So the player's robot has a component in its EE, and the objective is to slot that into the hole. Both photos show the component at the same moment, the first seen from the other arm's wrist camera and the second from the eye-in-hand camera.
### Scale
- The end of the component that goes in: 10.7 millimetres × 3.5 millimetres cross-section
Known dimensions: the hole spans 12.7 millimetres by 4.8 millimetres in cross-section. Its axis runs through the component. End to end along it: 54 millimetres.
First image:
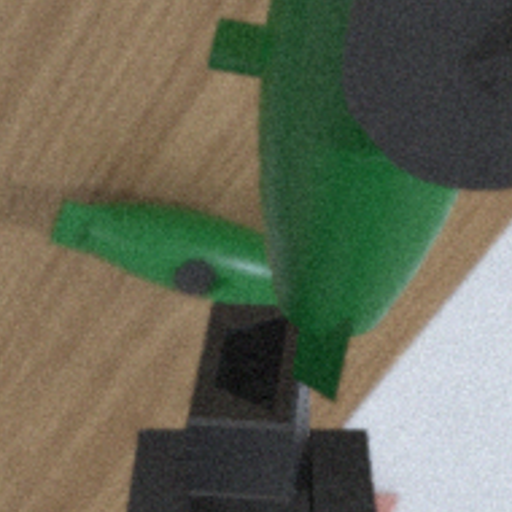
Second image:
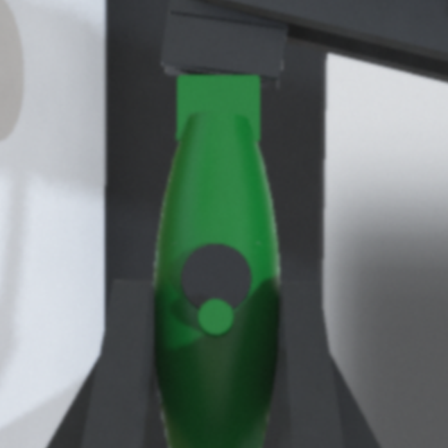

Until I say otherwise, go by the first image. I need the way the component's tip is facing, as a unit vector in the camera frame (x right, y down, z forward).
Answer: [-0.13, 0.66, 0.74]
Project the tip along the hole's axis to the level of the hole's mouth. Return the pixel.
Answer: (318, 364)
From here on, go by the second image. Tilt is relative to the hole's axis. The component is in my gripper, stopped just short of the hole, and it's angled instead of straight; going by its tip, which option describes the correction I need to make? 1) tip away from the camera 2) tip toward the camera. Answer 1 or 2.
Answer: 2
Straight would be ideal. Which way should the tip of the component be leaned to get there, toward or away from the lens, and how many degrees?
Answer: Toward the lens, 9°
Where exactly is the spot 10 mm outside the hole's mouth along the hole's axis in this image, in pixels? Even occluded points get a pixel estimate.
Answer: (209, 150)
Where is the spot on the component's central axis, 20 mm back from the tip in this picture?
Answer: (217, 229)
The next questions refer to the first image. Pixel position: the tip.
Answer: (319, 352)
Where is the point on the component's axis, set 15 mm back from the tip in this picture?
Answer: (351, 201)
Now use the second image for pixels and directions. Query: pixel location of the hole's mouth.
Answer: (220, 77)
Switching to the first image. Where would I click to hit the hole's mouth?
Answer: (250, 359)
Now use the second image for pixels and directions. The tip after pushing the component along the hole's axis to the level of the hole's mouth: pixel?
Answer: (220, 70)
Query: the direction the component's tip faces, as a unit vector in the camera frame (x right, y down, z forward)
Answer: [0.01, -0.99, 0.12]
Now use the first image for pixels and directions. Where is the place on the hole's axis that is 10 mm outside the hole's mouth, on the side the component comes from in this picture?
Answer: (249, 248)
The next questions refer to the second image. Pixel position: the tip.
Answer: (218, 79)
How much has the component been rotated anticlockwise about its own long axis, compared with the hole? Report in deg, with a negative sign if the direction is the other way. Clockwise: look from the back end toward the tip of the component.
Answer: -1
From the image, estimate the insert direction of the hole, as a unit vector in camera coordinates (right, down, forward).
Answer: [0.15, -0.99, -0.04]
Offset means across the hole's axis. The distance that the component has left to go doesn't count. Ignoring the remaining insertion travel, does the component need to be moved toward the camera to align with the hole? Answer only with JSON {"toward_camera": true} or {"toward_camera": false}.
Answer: {"toward_camera": false}
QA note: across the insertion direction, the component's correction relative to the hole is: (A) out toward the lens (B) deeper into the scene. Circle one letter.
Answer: B
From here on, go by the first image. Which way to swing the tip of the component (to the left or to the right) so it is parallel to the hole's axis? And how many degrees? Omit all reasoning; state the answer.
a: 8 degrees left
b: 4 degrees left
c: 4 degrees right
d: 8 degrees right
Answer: d
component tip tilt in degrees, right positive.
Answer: -8
